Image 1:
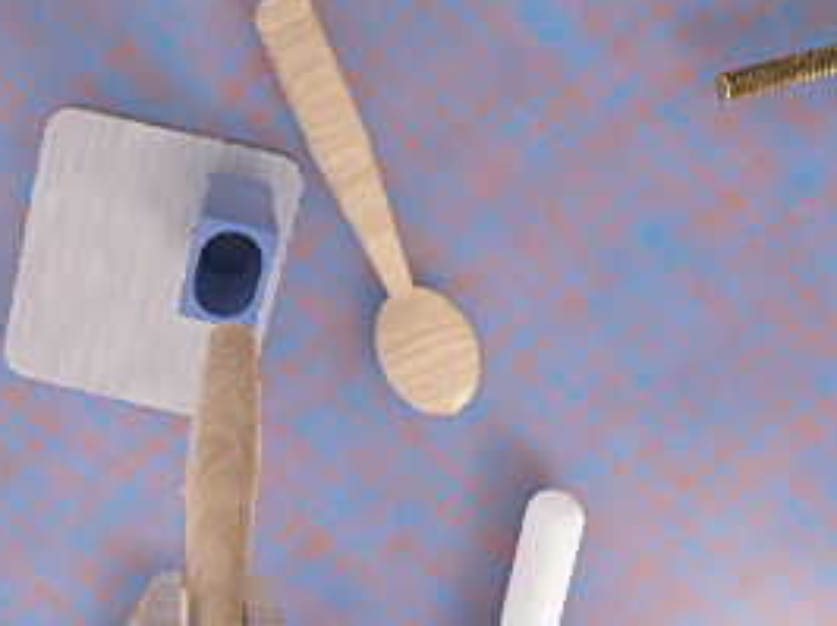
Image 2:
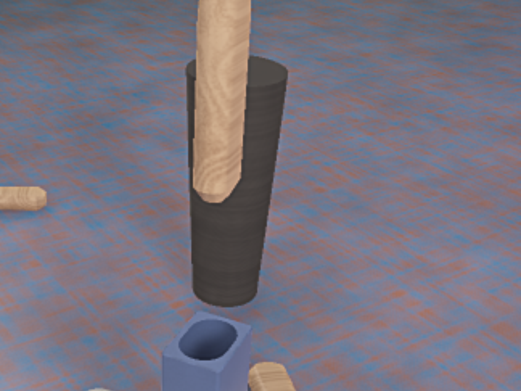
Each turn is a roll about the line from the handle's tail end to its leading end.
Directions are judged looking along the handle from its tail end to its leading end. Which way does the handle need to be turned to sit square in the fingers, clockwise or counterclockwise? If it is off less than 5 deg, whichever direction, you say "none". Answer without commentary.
counterclockwise
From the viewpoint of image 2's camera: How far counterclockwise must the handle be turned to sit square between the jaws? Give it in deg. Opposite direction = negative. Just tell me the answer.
12
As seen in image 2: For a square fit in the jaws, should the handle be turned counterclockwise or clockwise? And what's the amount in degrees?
12 deg counterclockwise
